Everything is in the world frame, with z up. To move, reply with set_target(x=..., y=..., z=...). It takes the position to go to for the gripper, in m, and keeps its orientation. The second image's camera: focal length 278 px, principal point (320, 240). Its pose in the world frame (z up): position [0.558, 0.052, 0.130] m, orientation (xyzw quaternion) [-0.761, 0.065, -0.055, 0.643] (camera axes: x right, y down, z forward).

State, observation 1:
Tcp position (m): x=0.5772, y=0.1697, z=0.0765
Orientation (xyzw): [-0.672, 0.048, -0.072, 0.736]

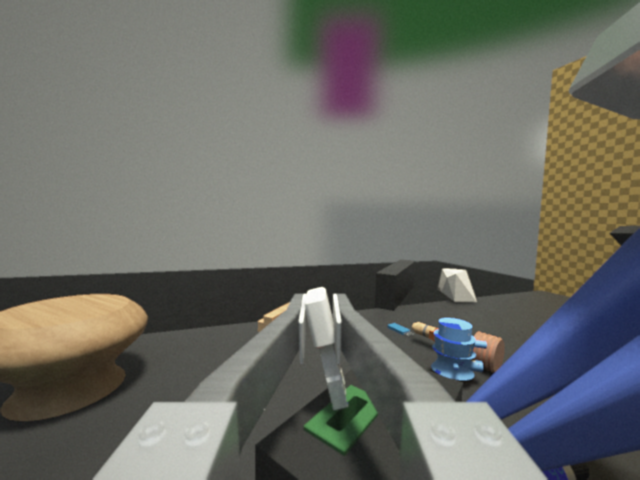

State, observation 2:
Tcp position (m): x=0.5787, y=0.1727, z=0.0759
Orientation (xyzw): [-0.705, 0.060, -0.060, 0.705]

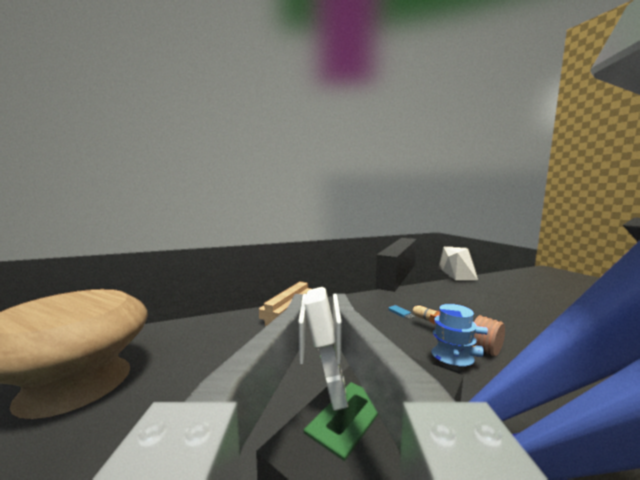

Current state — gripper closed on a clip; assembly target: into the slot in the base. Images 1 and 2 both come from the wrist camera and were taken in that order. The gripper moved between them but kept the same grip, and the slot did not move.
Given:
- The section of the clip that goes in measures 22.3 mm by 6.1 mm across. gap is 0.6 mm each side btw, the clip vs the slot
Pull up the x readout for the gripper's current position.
0.5787
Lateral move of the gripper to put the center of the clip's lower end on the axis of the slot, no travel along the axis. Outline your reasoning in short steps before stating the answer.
Now at x=0.5787, y=0.1727, z=0.0759
Move by x=0.0019, y=-0.0076, z=0.0000
x: 0.5787 + 0.0019 = 0.5806
y: 0.1727 - 0.0076 = 0.1651
z: 0.0759 + 0.0000 = 0.0759
Answer: set_target(x=0.5806, y=0.1651, z=0.0759)
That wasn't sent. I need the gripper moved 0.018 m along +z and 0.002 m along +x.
set_target(x=0.5807, y=0.1727, z=0.0939)
